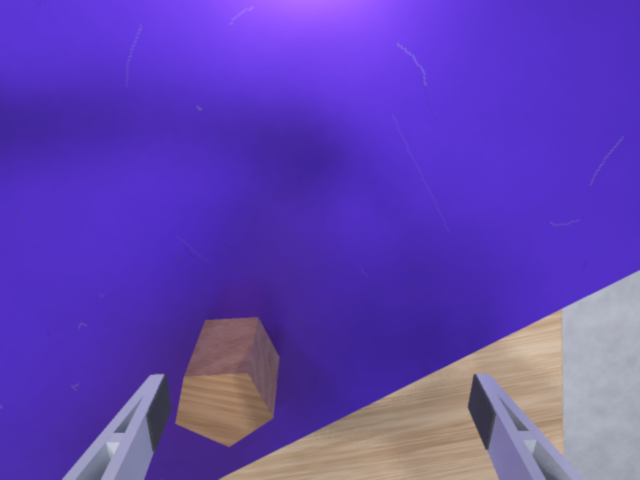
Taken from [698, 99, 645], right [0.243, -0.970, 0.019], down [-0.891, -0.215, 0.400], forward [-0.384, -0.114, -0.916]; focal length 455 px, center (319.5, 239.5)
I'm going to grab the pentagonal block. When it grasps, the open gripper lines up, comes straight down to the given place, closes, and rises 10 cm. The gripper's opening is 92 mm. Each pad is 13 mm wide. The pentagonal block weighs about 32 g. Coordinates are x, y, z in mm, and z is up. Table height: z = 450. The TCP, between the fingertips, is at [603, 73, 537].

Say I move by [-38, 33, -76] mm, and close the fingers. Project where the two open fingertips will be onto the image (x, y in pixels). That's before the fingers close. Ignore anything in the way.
[137, 328] and [328, 328]

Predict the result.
It's held firmly, and lifts cleanly.

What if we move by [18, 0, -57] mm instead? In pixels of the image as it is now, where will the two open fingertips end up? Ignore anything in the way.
[215, 257] and [441, 258]

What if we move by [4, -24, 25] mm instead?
[236, 466] and [592, 463]

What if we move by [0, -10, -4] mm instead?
[204, 389] and [495, 388]
